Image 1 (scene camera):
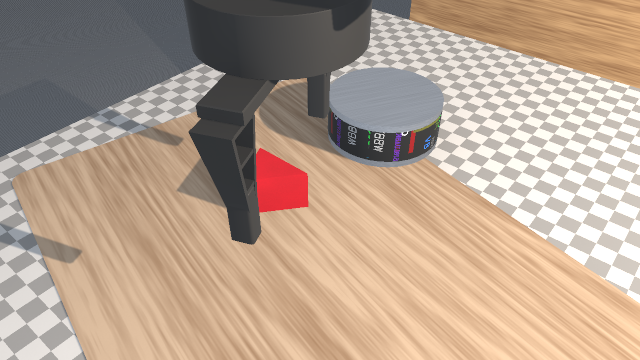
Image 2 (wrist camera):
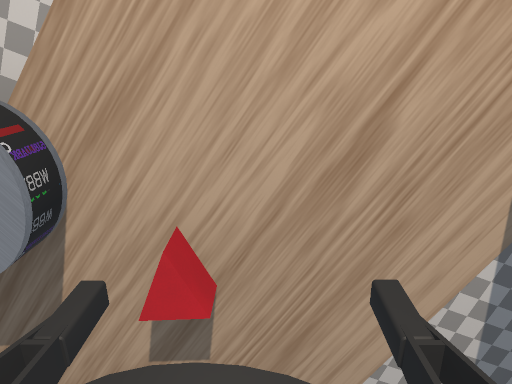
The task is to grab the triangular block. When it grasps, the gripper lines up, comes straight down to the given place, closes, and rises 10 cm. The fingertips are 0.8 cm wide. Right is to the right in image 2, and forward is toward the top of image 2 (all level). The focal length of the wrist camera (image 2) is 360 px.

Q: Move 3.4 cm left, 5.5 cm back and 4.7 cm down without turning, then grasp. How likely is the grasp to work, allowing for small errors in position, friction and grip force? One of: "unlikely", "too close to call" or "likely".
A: unlikely

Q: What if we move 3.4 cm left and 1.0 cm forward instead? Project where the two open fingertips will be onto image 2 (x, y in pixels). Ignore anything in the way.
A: [10, 268] and [277, 267]

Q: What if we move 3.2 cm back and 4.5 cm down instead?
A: [152, 292] and [338, 292]

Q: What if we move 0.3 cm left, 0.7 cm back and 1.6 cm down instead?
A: [117, 283] and [349, 282]

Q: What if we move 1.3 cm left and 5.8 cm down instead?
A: [128, 227] and [313, 225]

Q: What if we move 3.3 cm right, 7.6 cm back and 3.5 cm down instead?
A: [217, 374] and [400, 375]

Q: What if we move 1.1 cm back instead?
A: [112, 317] and [367, 317]
